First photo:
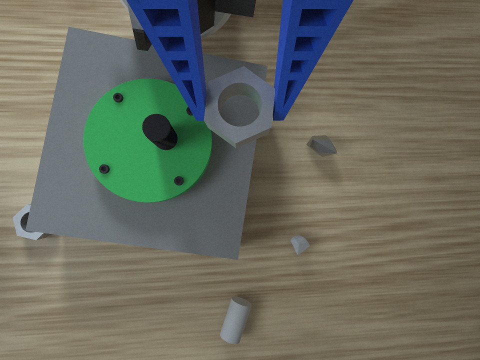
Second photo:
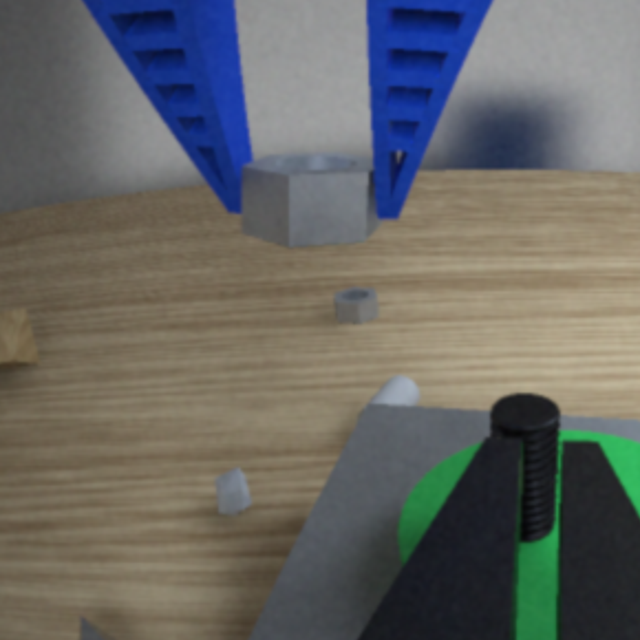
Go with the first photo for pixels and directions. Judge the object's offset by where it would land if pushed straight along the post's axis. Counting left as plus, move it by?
43.5 mm
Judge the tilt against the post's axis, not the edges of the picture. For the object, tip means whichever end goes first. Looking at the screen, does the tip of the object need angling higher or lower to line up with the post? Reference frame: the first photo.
Lower
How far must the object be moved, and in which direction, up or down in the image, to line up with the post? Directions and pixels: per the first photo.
3.8 mm up
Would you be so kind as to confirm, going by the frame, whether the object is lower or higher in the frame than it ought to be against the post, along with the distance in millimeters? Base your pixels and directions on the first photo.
Lower, 3.8 mm
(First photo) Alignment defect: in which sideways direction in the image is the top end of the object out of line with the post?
Left
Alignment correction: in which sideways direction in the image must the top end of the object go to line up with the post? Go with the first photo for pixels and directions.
Right
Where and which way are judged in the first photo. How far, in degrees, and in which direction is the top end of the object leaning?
5° to the left
